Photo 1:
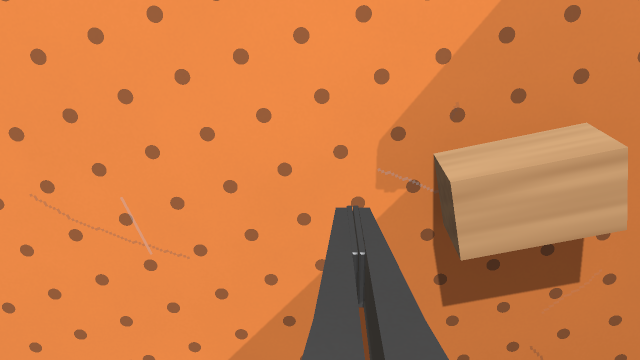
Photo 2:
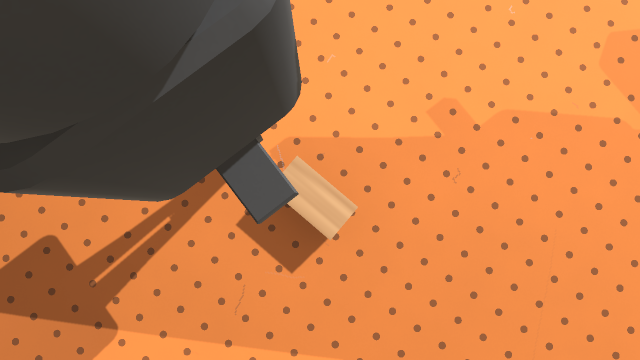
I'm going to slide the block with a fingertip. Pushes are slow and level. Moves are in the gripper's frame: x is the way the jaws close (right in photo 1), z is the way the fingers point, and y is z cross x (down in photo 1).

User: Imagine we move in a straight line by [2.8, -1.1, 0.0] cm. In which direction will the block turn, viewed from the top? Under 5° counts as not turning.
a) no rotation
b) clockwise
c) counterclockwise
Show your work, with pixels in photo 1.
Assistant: The push goes from [351, 229] to [468, 189].
In photo 1, it goes mostly right.
The center of mass is at [525, 189]. Projected to the push's height, it's at [530, 195].
The push's line passes above the center of mass.
Pushing right, above the center of mass, turns it clockwise.
Answer: b

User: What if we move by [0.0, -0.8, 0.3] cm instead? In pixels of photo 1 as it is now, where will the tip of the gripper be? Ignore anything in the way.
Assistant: [351, 196]

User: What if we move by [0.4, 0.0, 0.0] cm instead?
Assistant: [367, 229]
